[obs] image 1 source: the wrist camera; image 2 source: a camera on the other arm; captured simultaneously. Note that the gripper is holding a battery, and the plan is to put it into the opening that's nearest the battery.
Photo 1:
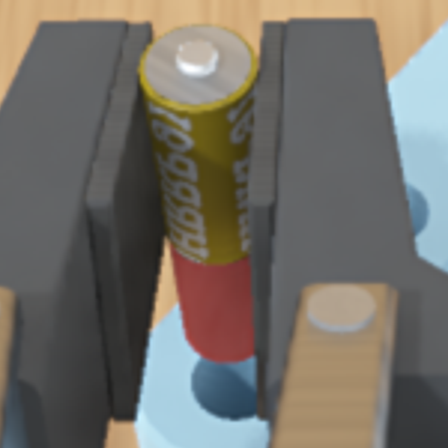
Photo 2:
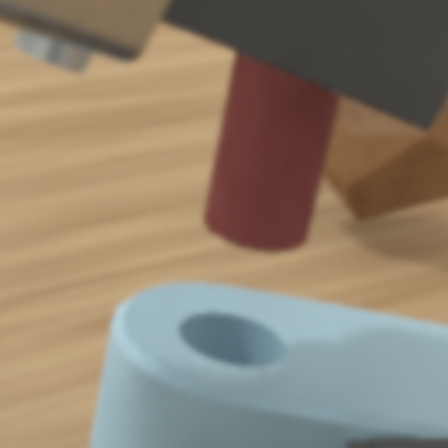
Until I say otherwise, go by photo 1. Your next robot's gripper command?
It's lined up and straight, so slide it straight in.
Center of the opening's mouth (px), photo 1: [237, 379]
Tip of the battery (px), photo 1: [229, 325]
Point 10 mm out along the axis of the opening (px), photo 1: [232, 334]
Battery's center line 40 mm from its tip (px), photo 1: [201, 93]
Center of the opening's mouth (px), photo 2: [232, 338]
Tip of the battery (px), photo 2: [254, 230]
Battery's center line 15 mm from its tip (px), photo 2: [284, 89]
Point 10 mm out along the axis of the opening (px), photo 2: [252, 252]
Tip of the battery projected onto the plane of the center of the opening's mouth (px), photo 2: [229, 338]
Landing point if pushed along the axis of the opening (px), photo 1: [236, 381]
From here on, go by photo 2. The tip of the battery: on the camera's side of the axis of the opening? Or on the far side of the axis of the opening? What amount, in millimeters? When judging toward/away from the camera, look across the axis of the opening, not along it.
0 mm
